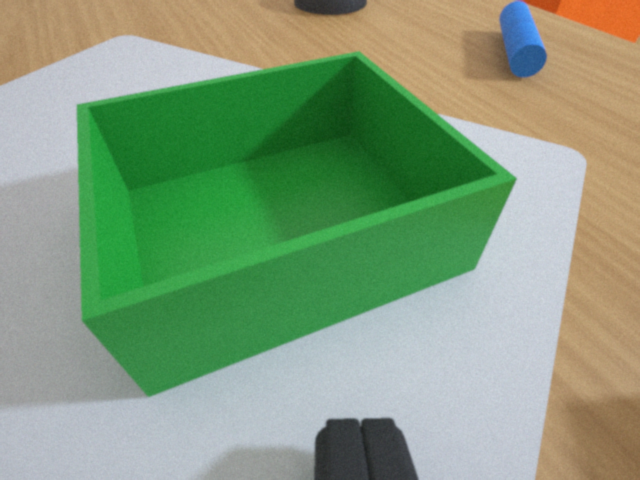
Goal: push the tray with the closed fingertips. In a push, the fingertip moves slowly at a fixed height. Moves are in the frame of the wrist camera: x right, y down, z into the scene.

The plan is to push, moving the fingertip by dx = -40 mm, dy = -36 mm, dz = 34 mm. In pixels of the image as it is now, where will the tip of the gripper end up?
[231, 283]

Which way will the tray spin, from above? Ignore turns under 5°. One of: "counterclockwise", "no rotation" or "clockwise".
clockwise

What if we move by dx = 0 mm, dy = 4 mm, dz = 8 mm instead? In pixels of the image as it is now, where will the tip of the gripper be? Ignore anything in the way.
[356, 442]

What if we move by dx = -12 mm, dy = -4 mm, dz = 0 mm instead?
[310, 427]

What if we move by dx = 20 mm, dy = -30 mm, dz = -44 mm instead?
[536, 396]
